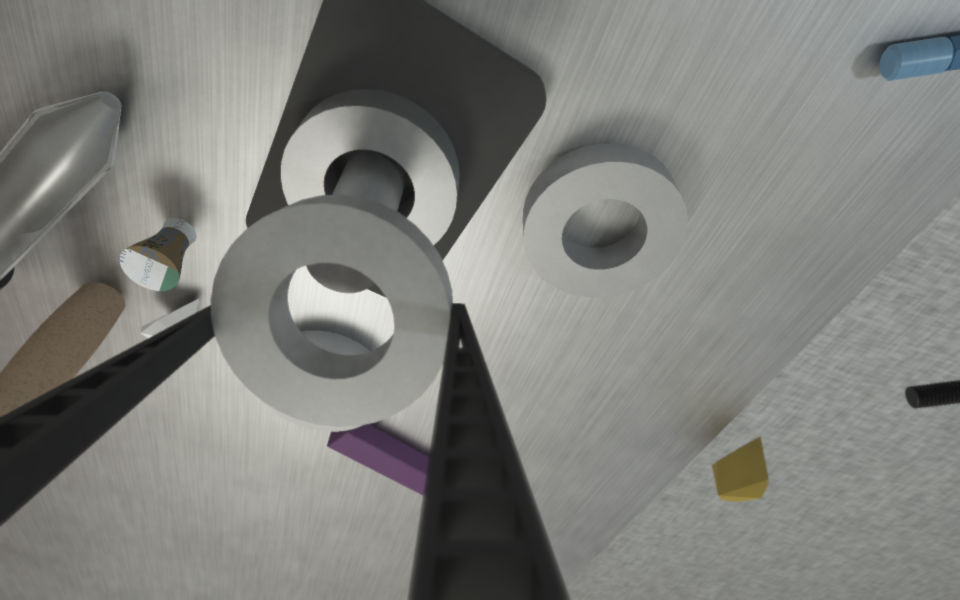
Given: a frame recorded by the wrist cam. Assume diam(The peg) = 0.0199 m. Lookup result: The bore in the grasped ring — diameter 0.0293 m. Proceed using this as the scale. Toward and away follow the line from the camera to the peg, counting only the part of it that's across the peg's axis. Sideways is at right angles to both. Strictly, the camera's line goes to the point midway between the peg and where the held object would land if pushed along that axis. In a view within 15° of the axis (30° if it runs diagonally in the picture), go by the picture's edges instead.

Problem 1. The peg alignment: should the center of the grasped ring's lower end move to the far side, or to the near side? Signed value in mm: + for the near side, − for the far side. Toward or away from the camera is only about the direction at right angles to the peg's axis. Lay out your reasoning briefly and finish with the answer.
Leading end at (345,303), peg at (342,264)
Gap along the axis ≈ 10.3 mm
Pushed straight on, it lands at (353,278)
Its miss has a component of 9.3 px to the far side
Scale that way ≈ 2.83 px/mm
Offset = 9.3 / 2.83 = 3.3 mm
Answer: +3.3
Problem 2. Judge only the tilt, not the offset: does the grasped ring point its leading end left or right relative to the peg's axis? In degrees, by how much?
right, 7°
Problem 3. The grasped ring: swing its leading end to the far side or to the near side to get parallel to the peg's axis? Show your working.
If it were straight, the grasped ring would be seen about 44° from end-on
It's seen about 24° from end-on
Its rear end leans 44 - 24 = 20° to the near side, so its leading end points to the far side
Answer: near side
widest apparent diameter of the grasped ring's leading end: 221 px
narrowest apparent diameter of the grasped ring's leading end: 200 px
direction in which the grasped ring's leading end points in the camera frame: [0.00, -0.33, 0.94]
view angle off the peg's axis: 40°
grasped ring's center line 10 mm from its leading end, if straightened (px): (336,330)
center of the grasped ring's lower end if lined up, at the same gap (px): (332,289)
